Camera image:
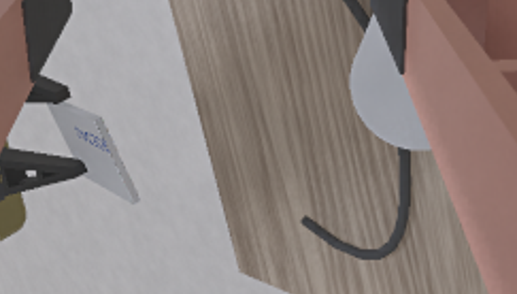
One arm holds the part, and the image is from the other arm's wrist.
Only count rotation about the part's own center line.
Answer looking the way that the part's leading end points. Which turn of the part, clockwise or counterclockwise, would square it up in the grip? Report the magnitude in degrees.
12.1° counterclockwise

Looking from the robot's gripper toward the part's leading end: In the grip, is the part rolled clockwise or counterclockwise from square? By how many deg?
12.1° clockwise

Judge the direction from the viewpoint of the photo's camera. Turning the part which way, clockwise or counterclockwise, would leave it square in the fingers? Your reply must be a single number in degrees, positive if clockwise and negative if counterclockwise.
12.1

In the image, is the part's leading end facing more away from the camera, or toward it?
toward
